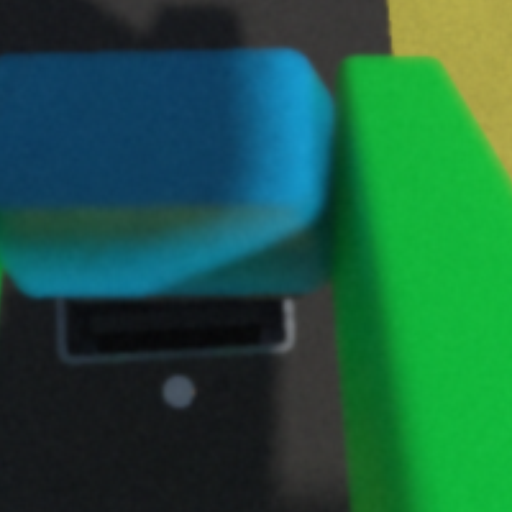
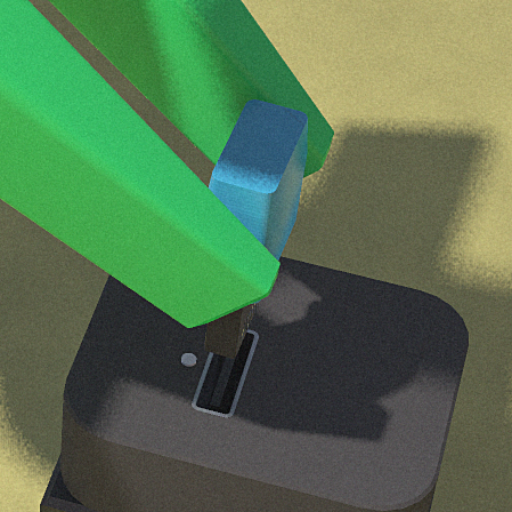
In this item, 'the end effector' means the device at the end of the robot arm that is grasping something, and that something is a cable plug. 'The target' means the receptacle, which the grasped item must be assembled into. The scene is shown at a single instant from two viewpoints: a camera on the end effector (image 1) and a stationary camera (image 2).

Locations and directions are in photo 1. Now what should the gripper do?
Tilt the cable plug's tail end 2° to the right, pivoting on its lower end. Roll it 3° anticlockwise, as seen from its tail end. Move the cable plug 1.2 mm to the left and 0.5 mm toward the bottom of the picture. Then slide it straight in.
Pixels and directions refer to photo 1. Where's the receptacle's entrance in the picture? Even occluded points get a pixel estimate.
[174, 317]
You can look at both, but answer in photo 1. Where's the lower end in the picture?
[187, 268]
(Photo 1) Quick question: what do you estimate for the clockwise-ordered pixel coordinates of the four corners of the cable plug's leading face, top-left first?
[71, 237], [303, 234], [304, 299], [70, 302]
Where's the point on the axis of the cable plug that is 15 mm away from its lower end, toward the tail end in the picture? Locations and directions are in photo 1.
[168, 204]
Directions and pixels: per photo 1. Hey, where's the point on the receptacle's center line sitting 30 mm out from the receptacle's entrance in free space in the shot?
[153, 196]
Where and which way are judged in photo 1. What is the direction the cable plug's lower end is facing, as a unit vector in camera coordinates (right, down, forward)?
[0.06, 0.27, 0.96]
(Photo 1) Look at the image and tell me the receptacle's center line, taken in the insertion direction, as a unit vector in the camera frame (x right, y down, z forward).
[0.02, 0.28, 0.96]
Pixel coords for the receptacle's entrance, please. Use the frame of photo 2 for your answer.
[225, 370]
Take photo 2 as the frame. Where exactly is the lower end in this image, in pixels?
[235, 318]
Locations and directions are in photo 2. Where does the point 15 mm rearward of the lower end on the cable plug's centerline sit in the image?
[248, 231]
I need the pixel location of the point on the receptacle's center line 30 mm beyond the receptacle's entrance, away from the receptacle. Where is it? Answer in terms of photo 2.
[248, 206]
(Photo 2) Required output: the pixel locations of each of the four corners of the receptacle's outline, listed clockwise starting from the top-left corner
[223, 326], [255, 334], [228, 415], [195, 406]
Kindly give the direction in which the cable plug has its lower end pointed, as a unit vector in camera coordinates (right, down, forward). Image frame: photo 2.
[-0.05, 0.69, 0.73]
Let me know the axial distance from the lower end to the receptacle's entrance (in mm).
11.6
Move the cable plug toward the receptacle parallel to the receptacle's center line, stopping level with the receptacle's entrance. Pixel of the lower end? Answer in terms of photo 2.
[227, 377]
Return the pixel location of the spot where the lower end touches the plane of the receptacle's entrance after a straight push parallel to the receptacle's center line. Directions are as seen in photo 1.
[192, 309]
